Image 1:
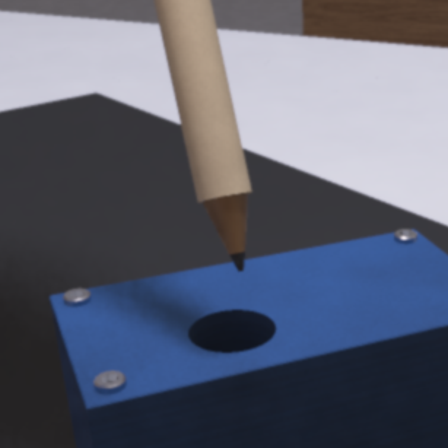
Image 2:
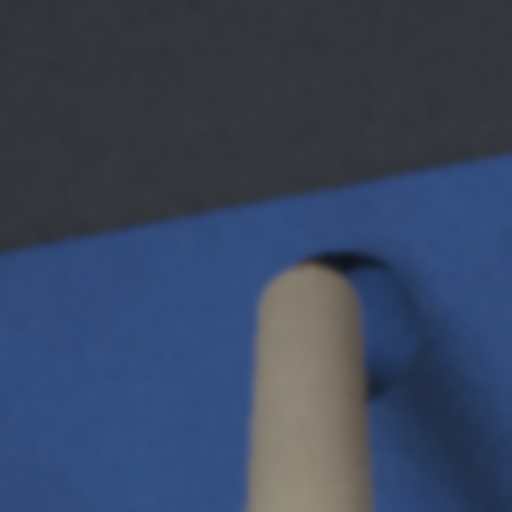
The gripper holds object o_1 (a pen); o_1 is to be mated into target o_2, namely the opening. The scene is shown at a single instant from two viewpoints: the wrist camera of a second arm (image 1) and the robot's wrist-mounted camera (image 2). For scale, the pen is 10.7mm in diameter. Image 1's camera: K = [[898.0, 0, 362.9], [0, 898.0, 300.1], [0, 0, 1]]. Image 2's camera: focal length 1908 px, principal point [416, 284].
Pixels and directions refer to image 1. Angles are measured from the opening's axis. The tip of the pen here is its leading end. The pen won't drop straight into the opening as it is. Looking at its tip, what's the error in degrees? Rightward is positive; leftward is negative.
+8°
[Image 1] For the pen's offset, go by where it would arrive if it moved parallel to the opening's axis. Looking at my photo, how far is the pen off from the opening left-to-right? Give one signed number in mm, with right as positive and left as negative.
+2.6 mm
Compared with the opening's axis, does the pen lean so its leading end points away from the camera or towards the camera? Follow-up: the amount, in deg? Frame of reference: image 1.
towards, 25 degrees
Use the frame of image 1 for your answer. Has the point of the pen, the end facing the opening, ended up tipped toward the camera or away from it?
Toward the camera
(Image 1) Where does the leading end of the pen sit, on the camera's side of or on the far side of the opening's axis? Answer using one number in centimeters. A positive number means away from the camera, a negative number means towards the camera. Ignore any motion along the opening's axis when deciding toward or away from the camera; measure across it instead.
-0.71
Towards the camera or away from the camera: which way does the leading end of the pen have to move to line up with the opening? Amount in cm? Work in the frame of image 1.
away, 0.71 cm
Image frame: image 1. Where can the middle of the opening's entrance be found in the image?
[232, 330]
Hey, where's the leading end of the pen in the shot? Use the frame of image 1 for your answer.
[241, 271]
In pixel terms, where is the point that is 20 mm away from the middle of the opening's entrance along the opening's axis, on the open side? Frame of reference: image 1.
[226, 244]
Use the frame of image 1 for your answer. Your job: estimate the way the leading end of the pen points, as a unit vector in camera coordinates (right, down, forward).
[0.20, 0.98, 0.07]
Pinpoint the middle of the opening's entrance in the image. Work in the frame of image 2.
[341, 328]
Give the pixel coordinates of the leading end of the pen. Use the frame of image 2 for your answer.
[309, 259]
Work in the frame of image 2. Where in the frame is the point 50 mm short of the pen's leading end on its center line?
[310, 481]
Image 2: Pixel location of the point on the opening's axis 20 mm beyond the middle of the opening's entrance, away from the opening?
[324, 325]
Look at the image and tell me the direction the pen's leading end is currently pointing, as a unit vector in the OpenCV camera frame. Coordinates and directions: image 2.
[-0.05, -0.39, 0.92]
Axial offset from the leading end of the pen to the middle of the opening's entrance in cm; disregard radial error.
1.71 cm
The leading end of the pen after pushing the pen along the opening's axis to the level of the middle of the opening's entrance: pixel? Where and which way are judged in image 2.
[325, 266]
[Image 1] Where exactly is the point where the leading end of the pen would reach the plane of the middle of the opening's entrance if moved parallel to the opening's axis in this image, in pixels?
[246, 346]
